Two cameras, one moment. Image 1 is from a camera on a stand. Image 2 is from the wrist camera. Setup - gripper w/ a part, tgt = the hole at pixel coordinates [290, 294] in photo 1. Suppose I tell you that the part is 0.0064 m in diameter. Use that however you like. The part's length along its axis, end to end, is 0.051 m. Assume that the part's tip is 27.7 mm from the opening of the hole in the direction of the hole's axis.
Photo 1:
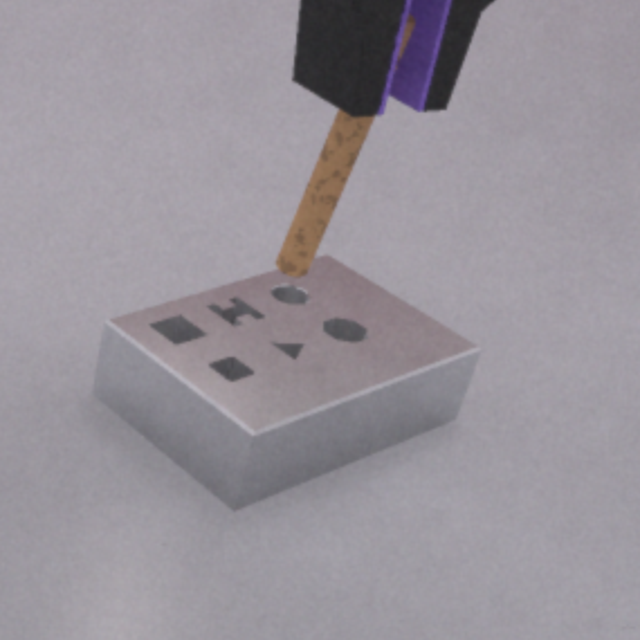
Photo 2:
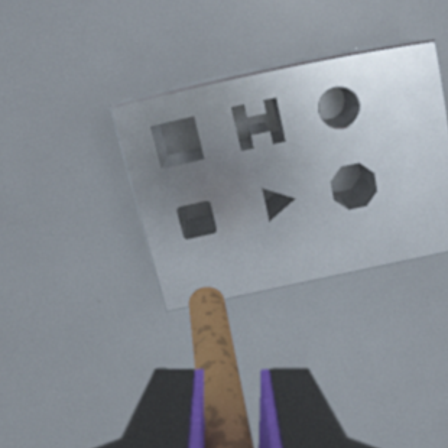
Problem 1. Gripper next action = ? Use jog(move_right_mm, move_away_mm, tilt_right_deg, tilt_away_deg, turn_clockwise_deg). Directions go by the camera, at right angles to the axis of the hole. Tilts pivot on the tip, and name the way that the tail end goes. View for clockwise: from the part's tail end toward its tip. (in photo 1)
jog(1.3, 42.0, -8, 1, 0)
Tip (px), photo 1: (290, 268)
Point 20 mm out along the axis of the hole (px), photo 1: (310, 216)
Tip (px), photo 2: (206, 301)
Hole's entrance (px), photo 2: (339, 107)
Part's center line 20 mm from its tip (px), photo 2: (215, 364)
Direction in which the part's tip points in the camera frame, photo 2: [-0.09, -0.47, 0.88]
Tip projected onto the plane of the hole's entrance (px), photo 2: (209, 253)
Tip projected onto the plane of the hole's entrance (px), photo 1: (260, 386)
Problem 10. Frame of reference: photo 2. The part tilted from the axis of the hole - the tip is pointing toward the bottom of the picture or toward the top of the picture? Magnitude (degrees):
6° up
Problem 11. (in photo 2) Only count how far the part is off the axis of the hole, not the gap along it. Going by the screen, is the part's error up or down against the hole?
The error is down on the screen.
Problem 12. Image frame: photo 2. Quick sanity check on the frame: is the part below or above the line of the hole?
Below
